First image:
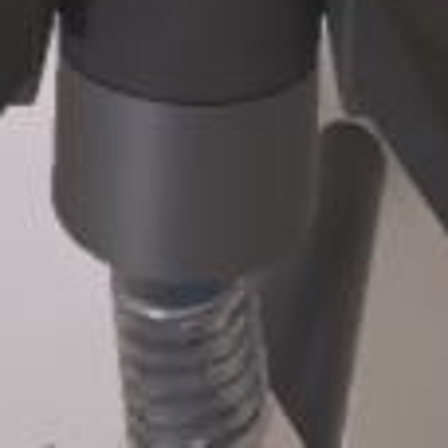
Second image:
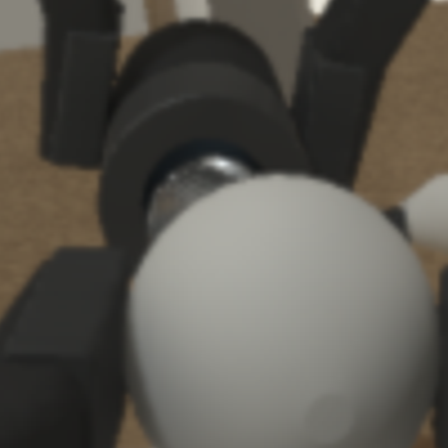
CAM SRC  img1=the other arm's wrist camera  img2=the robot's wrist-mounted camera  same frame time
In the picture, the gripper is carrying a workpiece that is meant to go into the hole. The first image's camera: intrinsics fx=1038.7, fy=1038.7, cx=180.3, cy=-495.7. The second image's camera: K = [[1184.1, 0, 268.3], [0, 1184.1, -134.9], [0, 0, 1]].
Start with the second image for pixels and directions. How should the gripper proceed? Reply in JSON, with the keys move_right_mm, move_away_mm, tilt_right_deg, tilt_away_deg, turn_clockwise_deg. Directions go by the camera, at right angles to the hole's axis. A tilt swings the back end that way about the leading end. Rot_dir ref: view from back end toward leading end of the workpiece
{"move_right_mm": 0.1, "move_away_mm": 0.5, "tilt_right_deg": -10, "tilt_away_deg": 0, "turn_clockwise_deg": 0}

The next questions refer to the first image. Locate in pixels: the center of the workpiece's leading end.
(179, 258)

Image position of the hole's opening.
(183, 191)

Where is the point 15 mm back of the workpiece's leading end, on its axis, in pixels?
(196, 395)

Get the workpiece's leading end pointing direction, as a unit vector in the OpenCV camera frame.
[-0.13, -0.99, 0.08]

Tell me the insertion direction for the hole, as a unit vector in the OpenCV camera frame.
[0.04, -1.00, 0.03]

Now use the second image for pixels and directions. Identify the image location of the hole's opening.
(206, 201)

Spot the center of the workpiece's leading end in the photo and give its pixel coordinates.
(207, 217)

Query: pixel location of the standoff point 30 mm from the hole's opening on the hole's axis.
(215, 294)

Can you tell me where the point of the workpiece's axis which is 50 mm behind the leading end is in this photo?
(319, 400)

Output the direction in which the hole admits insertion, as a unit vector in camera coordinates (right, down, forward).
[-0.09, -0.07, 0.99]

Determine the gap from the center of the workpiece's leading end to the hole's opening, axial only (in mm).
7.3 mm

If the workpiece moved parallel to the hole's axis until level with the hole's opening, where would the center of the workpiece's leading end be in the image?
(205, 198)

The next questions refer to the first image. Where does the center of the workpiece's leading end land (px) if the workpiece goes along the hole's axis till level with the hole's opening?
(181, 193)
